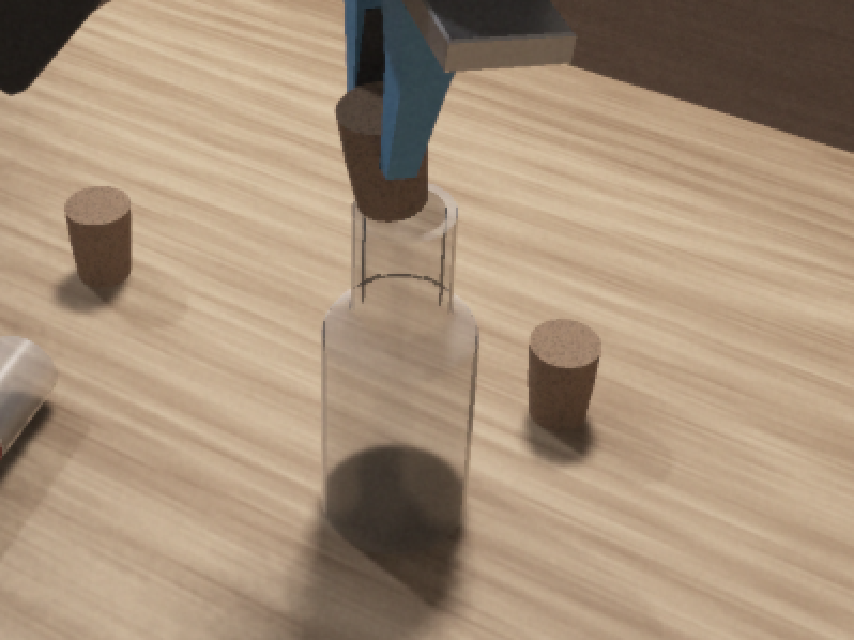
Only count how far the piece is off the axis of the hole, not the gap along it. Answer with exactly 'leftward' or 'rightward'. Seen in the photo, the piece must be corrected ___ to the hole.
rightward
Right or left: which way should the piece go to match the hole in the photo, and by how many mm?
Right, 2.8 mm
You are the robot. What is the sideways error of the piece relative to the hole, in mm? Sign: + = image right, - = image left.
-2.8 mm
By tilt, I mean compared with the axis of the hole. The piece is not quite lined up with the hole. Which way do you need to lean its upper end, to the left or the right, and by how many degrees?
To the right, 7°
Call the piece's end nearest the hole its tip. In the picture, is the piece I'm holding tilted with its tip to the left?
No
